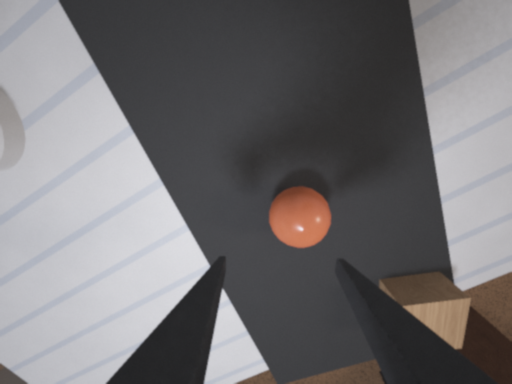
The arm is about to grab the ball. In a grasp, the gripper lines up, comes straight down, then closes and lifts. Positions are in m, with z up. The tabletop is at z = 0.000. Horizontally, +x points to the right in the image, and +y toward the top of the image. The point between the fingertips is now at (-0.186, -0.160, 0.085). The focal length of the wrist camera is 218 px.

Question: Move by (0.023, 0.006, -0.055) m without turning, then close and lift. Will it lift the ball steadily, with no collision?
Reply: Yes

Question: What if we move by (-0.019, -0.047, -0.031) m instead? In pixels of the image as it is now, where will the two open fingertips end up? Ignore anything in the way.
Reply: (211, 287) and (294, 289)

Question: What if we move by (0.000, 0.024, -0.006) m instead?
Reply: (225, 224) and (337, 226)

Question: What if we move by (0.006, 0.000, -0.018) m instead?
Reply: (237, 247) and (335, 249)
